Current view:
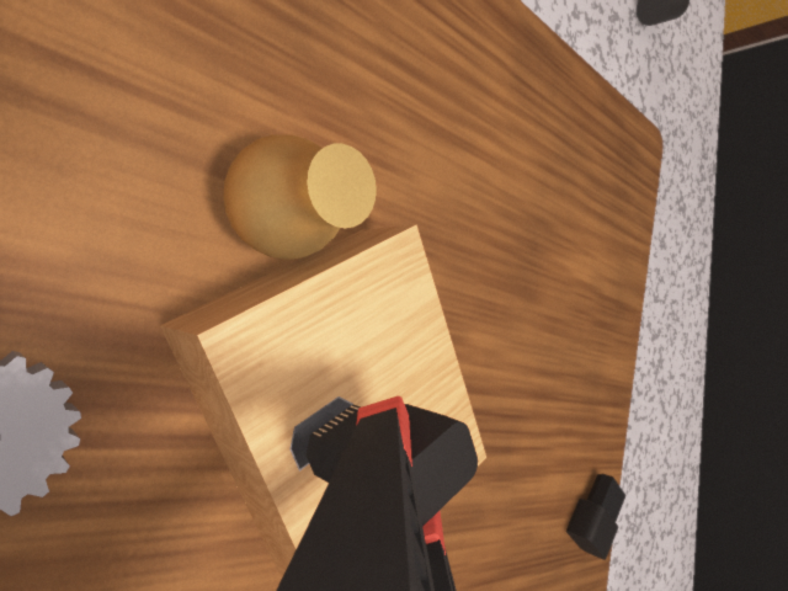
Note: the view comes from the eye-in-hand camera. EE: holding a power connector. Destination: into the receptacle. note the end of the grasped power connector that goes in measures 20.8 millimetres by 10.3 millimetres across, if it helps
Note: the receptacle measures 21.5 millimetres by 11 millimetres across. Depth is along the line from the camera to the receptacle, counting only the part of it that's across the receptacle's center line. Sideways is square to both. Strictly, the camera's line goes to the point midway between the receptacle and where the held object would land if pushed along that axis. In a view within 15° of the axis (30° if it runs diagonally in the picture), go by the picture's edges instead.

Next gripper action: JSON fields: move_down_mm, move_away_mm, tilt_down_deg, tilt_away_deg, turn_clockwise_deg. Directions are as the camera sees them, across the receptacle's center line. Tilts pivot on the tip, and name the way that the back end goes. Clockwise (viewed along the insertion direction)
{"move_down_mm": 0.0, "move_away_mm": 0.1, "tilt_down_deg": -1, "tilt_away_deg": 0, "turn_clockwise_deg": 0}

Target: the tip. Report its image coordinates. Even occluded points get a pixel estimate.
(338, 435)

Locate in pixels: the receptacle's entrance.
(324, 429)

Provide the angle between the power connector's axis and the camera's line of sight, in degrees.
37

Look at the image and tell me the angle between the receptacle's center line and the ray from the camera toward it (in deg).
36

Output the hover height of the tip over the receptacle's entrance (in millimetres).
6.9

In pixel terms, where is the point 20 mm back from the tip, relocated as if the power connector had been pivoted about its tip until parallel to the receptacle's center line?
(385, 455)

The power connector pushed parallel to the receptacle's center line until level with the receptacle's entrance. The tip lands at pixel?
(324, 429)

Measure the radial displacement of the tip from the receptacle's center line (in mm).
0.1
